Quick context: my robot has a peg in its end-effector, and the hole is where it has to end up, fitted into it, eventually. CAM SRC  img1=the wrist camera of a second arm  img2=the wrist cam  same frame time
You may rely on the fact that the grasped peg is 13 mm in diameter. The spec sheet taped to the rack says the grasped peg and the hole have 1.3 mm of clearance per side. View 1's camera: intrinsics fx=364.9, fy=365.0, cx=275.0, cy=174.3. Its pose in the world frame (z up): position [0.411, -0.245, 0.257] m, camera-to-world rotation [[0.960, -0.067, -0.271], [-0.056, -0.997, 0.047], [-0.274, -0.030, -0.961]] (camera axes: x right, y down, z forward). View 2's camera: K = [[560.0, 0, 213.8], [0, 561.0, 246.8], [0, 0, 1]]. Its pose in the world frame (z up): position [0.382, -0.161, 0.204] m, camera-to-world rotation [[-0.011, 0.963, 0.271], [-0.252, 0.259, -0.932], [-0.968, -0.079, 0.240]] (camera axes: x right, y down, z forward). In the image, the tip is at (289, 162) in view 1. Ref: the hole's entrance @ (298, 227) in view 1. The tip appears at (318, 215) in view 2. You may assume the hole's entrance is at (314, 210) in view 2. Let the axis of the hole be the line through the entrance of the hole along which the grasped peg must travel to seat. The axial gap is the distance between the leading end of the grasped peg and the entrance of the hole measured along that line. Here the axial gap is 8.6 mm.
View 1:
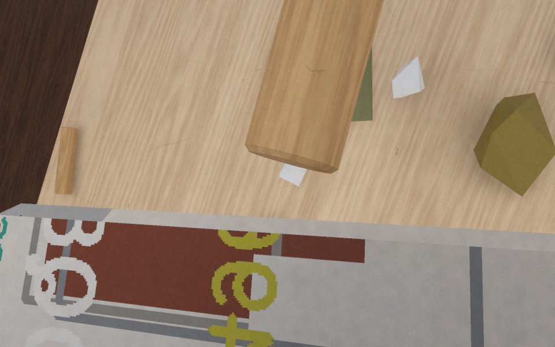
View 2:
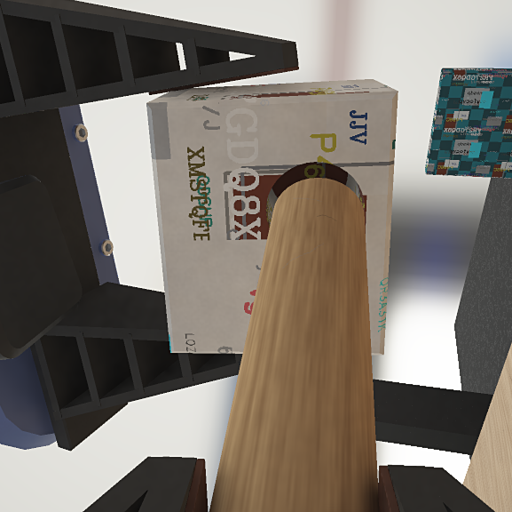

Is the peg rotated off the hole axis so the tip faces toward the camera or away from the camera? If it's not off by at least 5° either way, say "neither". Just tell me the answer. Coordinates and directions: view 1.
away

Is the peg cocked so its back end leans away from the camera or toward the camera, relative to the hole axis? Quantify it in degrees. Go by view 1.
toward, 8°

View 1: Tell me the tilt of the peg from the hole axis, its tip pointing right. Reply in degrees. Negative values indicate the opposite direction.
-12

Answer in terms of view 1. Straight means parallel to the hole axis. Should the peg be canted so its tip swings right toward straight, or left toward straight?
Right
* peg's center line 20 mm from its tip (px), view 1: (328, 20)
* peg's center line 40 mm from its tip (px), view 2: (299, 448)
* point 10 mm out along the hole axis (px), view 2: (318, 230)
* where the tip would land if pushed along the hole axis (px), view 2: (314, 199)
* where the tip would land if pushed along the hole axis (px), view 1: (285, 226)

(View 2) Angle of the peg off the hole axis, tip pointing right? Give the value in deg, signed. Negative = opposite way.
8

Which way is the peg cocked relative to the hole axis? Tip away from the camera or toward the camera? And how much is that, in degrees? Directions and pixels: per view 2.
toward, 12°

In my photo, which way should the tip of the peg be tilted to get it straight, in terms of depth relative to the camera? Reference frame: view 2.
Away from the camera
